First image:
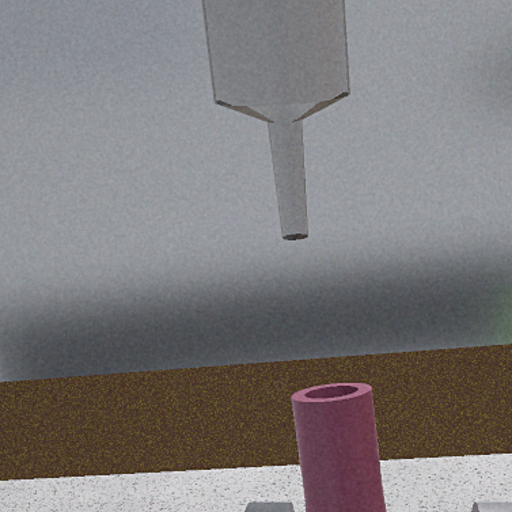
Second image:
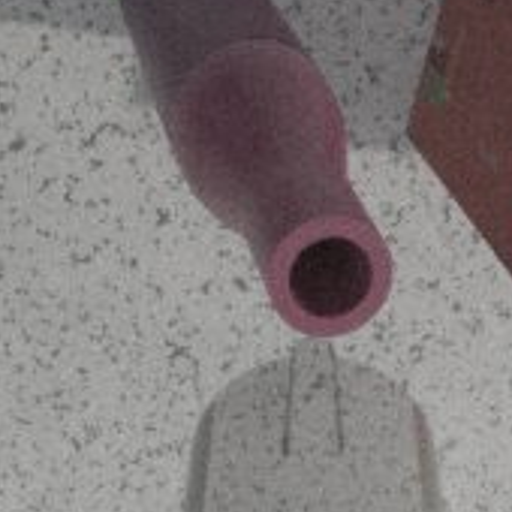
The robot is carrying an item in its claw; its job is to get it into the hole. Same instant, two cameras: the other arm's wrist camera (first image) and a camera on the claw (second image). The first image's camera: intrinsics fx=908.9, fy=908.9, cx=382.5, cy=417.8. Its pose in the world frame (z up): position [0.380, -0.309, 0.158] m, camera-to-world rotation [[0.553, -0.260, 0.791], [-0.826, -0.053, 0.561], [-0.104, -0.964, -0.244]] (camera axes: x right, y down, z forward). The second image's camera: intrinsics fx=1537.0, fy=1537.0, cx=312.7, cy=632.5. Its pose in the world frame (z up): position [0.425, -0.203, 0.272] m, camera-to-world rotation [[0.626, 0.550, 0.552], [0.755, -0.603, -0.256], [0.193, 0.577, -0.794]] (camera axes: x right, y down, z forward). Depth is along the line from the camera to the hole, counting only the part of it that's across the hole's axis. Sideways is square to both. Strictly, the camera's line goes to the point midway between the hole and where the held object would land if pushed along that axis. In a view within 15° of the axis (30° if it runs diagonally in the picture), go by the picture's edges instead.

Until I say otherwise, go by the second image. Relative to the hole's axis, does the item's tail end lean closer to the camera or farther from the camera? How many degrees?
Closer, 5 degrees
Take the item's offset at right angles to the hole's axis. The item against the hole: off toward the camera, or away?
toward the camera
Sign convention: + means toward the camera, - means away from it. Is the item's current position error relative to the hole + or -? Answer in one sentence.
The error is +.
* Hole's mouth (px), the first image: (331, 392)
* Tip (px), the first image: (295, 237)
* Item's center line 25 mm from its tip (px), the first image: (278, 53)
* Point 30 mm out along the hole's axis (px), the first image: (308, 201)
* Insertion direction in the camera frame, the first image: [0.10, 0.96, 0.24]
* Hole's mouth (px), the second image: (330, 278)
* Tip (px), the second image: (313, 355)
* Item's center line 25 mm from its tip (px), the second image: (313, 505)
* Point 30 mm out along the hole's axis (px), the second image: (401, 415)
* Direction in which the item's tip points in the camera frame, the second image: [0.00, -0.59, 0.81]
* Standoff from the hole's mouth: 25.3 mm
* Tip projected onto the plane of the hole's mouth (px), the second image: (264, 244)
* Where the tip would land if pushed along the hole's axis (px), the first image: (316, 404)
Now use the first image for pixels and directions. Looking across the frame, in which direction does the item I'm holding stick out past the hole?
To the left.
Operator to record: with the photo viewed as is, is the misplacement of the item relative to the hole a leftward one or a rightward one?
Leftward
